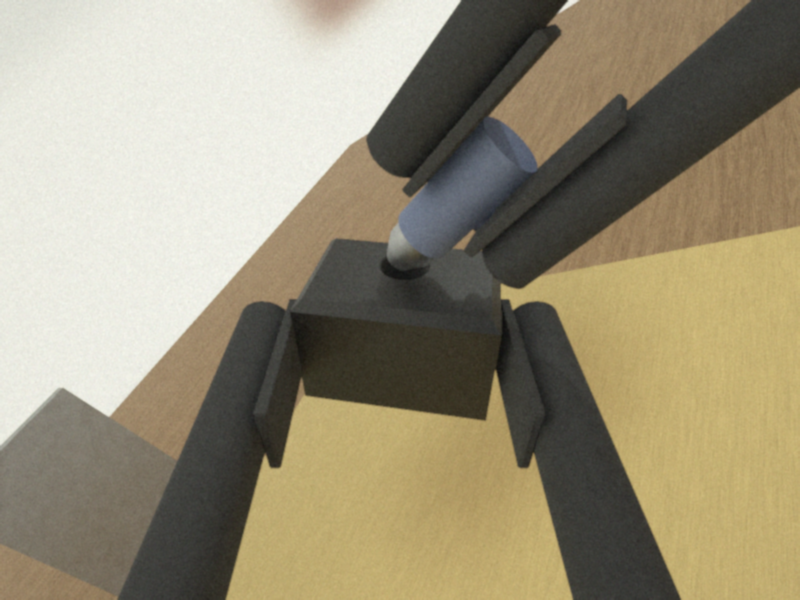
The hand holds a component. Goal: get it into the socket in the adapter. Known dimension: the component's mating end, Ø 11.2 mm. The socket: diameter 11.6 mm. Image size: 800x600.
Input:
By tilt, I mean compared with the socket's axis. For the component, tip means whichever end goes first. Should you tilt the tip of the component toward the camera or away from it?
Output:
toward

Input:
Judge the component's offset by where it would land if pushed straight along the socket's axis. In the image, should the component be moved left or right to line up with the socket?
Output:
Right

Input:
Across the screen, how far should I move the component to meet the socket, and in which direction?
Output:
2 mm to the right

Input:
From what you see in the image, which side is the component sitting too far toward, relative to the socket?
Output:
The left

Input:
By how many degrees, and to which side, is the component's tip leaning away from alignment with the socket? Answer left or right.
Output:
35 degrees, left

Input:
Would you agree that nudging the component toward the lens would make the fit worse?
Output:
Yes
